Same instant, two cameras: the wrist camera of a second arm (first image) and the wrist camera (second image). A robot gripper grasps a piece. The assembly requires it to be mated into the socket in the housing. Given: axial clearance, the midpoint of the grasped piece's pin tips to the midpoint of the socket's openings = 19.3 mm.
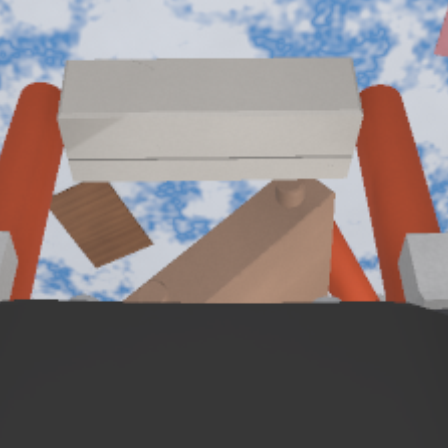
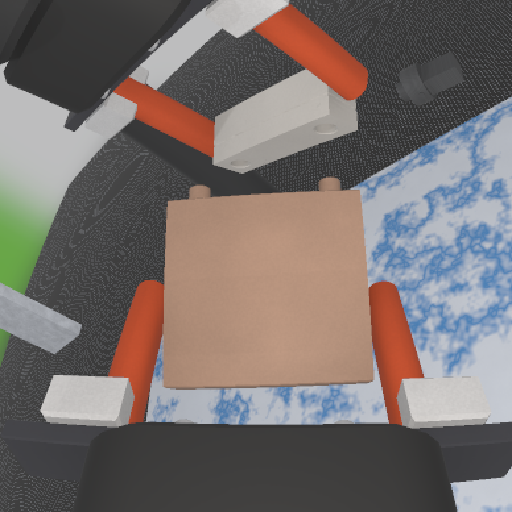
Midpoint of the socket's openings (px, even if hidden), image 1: (209, 151)
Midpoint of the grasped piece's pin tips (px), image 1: (224, 234)
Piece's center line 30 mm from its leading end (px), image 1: (232, 292)
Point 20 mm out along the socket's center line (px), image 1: (209, 197)
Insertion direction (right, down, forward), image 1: [0.04, -0.62, -0.78]
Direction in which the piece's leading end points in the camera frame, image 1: [-0.06, -0.67, -0.74]
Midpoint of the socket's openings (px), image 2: (279, 147)
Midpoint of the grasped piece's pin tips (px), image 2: (263, 184)
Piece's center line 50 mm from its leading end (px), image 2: (267, 321)
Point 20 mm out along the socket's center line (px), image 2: (280, 195)
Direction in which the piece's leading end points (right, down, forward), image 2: [-0.03, -0.98, 0.20]
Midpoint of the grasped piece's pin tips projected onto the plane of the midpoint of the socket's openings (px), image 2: (264, 136)
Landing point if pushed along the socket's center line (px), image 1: (225, 192)
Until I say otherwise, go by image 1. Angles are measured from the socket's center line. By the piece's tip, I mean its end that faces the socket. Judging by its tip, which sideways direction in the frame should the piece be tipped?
Right
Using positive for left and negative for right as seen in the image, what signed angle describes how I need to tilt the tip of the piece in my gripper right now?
-6°
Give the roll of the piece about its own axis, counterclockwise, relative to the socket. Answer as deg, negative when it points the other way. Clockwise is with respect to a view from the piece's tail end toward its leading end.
-41
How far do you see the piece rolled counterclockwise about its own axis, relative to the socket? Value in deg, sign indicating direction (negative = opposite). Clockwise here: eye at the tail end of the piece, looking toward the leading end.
-41
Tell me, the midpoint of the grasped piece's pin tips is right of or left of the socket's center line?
Right
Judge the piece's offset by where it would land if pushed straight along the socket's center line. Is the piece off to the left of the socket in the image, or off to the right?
It's off to the right.
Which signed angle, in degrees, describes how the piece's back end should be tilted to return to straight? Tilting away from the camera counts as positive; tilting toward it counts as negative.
+4°
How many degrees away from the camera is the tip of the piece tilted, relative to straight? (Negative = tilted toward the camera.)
4°
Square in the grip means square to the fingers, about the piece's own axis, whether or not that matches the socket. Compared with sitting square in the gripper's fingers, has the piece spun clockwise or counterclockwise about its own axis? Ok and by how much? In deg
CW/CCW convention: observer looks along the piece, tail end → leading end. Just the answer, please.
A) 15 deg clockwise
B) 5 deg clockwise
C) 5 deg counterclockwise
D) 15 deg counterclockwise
C
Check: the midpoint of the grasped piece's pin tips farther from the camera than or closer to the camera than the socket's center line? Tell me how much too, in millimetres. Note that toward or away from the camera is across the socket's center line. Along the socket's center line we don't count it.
Closer, 11 mm
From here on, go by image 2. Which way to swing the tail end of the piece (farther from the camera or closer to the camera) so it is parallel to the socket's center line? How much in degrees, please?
Farther, 7 deg
